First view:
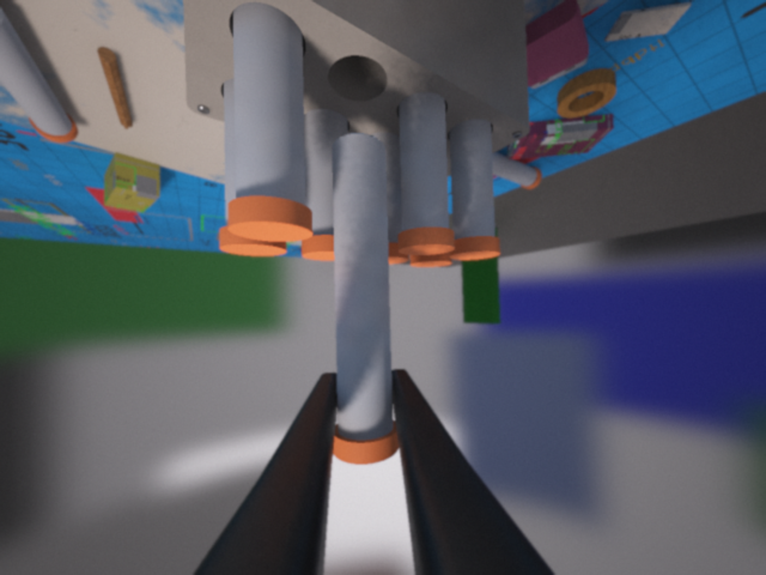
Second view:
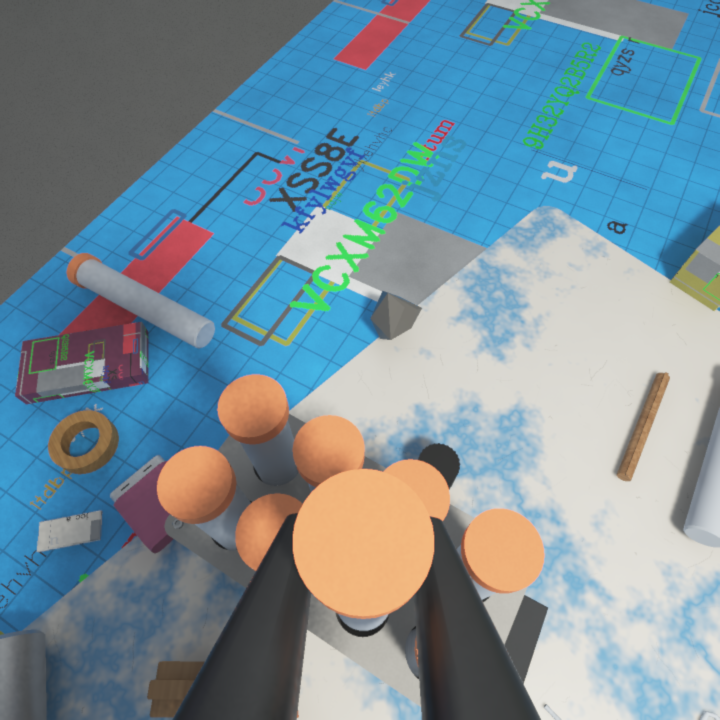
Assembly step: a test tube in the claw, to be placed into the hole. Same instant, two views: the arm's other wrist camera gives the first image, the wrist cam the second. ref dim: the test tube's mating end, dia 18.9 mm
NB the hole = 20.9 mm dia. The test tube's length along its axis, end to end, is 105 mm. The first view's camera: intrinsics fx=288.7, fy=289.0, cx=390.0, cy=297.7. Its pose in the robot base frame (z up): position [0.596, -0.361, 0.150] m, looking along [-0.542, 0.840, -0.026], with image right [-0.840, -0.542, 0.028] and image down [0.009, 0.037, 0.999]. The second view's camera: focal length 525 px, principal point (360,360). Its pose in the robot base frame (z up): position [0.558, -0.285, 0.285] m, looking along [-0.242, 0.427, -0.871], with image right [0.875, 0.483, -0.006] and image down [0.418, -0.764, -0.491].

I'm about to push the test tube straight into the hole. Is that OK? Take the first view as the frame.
Yes. It's lined up and straight, so guide it straight in.
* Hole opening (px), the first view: (358,80)
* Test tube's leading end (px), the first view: (359,147)
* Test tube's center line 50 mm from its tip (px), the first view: (362,288)
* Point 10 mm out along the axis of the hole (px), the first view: (358,108)
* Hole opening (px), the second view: (362,605)
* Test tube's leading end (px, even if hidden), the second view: (363,599)
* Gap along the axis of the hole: 23.8 mm
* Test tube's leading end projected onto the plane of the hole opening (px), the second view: (363,605)
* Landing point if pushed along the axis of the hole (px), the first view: (357,81)
